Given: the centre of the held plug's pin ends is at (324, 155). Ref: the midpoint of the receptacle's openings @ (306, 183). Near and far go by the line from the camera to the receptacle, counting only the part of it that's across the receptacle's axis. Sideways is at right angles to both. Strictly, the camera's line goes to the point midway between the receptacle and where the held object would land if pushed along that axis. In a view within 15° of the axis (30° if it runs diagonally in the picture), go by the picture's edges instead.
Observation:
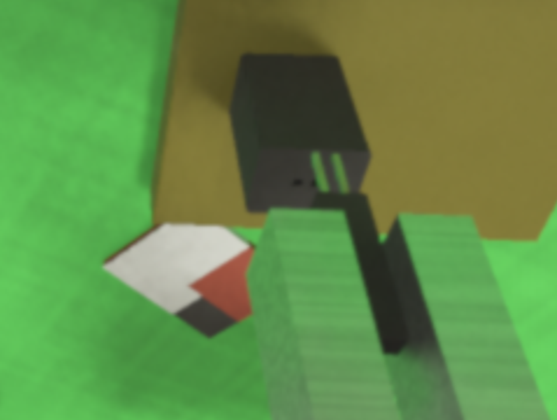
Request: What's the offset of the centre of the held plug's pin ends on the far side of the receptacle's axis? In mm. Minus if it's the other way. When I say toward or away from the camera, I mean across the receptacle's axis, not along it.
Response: -10
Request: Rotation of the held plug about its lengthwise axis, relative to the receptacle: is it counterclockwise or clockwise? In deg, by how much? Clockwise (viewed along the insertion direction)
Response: Can't tell exactly from this view: probably between 21 degrees clockwise and 12 degrees counterclockwise. A closer look or another angle would help.
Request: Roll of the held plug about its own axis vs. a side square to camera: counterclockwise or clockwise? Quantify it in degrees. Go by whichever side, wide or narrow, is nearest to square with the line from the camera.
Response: Unclear from this view: somewhere between 30 degrees clockwise and 3 degrees counterclockwise. A closer look or another angle would help.
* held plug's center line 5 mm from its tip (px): (332, 183)
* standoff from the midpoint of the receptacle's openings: 6 mm
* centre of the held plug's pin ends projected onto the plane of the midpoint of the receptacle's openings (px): (316, 125)
